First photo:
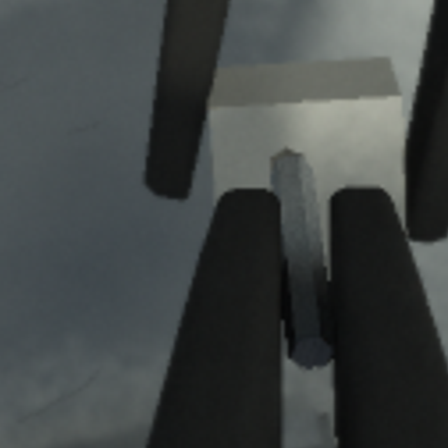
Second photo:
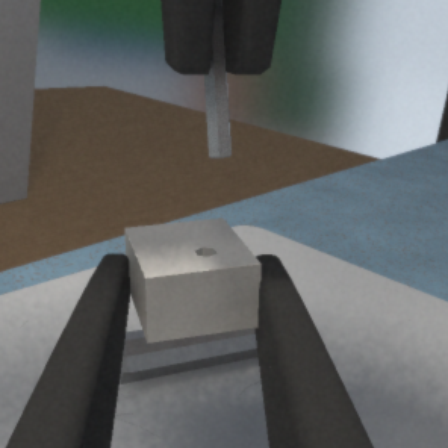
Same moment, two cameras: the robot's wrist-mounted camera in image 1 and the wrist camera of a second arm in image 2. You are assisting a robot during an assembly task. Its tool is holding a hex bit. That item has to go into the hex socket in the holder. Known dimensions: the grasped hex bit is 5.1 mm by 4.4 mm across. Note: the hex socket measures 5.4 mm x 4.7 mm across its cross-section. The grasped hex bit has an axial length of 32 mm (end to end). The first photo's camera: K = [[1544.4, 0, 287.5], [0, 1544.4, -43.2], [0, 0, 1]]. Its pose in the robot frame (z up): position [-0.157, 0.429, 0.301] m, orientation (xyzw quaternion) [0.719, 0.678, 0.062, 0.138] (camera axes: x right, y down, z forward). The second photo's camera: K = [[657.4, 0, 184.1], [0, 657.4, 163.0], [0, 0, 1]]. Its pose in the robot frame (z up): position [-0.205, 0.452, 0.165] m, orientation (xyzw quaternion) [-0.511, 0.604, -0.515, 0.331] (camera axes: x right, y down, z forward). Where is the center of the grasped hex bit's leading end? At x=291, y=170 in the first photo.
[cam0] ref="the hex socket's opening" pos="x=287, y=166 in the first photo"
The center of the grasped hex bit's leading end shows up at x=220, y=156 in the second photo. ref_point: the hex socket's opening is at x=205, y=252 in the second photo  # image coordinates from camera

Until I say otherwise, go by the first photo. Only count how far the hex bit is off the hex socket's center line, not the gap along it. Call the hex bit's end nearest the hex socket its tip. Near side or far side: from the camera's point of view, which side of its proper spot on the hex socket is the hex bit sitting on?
Near side

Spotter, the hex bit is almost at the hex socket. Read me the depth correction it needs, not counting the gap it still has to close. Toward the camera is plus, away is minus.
-10.8 mm

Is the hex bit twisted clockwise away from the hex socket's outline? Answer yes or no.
Yes

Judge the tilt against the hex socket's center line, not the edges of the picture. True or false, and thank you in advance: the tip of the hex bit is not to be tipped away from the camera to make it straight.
False

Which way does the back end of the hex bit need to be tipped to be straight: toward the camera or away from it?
The back end needs to be tipped toward the camera.

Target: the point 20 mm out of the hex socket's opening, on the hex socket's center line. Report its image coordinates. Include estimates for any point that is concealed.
x=294, y=231

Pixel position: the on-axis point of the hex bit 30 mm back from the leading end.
x=310, y=339

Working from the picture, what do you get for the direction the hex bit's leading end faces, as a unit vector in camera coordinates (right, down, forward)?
[-0.06, -0.44, 0.89]

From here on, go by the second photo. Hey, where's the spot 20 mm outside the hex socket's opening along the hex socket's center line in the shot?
x=205, y=169

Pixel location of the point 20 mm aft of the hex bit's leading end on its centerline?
x=214, y=58

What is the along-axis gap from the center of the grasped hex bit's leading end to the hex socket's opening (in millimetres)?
26.0 mm

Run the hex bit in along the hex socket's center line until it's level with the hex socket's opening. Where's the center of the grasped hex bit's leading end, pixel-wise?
x=220, y=272

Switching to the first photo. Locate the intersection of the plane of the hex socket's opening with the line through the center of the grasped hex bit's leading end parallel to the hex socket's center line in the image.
x=282, y=91
